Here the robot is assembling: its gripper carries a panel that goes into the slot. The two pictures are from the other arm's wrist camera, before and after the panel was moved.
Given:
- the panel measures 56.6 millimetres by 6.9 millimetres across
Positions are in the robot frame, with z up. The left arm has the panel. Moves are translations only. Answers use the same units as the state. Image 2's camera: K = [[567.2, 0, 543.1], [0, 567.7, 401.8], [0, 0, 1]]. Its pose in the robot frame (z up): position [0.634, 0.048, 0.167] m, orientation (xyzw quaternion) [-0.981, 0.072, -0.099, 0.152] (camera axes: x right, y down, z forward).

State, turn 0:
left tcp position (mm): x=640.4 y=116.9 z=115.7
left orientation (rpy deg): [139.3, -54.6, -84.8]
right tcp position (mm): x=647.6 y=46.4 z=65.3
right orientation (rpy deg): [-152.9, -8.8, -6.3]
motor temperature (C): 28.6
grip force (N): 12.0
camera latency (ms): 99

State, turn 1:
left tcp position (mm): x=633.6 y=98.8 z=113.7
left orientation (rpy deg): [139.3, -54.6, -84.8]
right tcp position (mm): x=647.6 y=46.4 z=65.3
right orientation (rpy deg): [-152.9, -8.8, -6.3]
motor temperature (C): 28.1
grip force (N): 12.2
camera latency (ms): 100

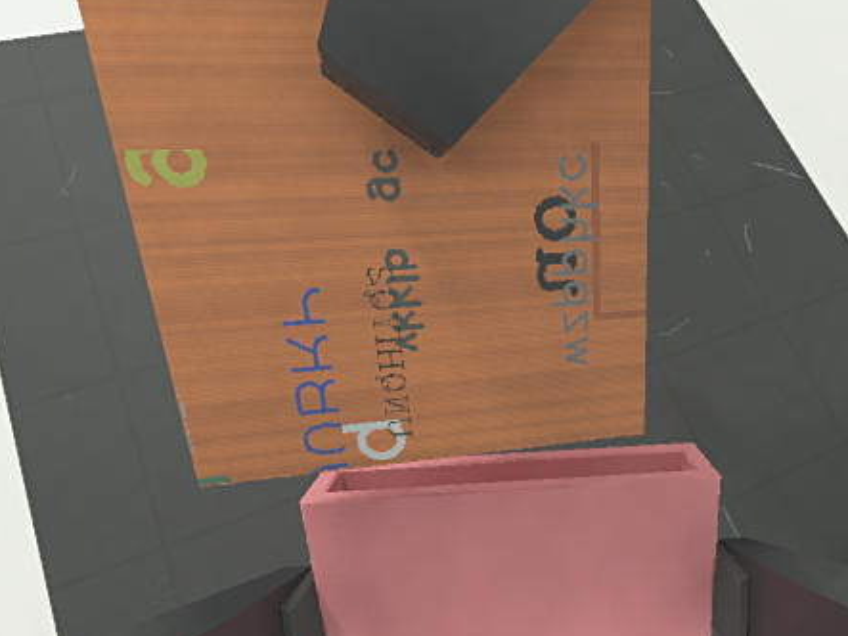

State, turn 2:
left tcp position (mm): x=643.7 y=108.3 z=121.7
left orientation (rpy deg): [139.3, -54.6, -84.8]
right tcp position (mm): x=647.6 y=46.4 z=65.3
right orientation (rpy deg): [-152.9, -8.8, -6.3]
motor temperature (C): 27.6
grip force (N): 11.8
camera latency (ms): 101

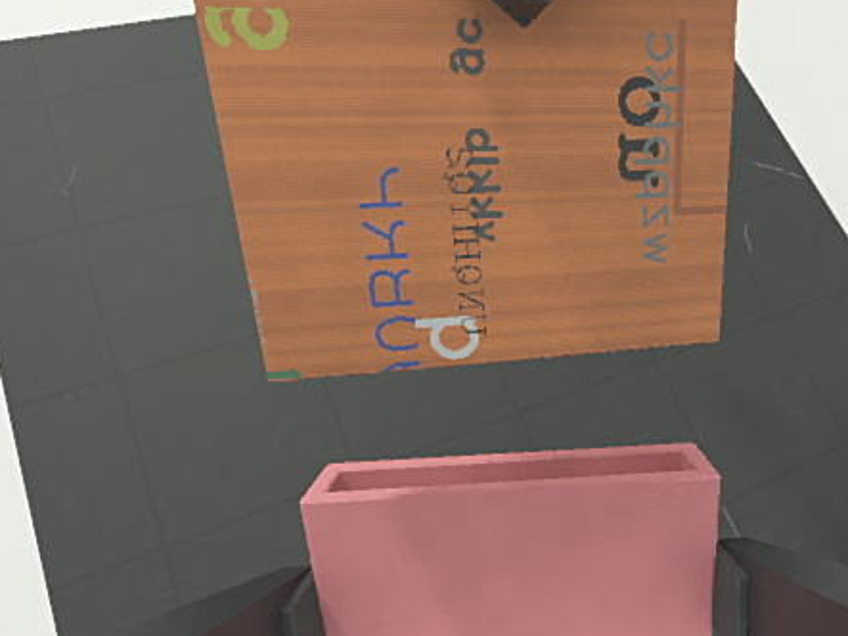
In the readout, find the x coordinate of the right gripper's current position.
647.6 mm
